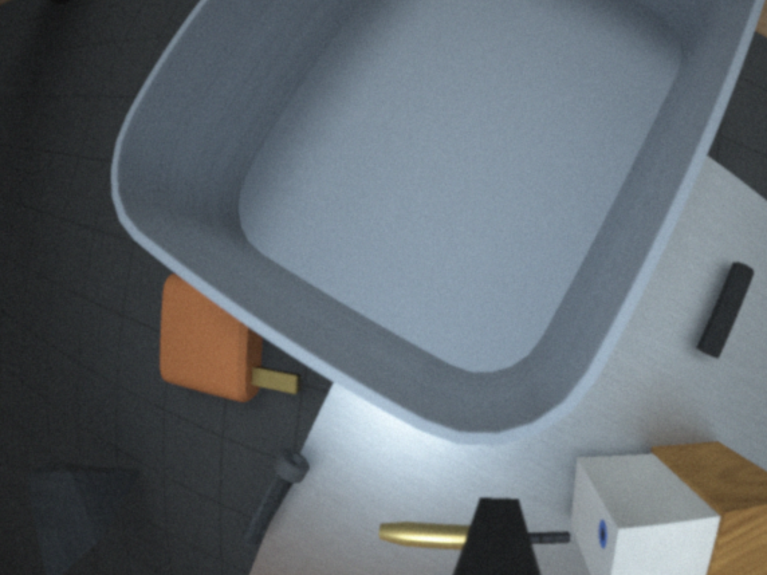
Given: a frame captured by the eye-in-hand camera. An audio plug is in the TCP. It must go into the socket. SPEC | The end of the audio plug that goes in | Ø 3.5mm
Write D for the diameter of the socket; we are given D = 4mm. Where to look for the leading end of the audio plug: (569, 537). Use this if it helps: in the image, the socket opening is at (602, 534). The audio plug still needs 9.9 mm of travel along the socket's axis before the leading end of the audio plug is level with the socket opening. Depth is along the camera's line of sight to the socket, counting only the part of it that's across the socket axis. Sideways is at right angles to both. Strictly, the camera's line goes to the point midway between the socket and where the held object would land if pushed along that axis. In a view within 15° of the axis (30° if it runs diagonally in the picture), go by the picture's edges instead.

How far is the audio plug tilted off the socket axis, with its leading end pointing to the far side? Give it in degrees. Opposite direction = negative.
0
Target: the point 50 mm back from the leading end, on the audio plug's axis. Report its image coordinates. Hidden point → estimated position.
(384, 531)
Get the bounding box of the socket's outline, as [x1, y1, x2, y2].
[600, 527, 604, 540]
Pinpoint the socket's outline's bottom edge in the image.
(603, 540)
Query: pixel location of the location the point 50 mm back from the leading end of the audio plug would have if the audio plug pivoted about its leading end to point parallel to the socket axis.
(384, 531)
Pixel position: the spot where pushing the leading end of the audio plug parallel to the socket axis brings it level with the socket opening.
(604, 534)
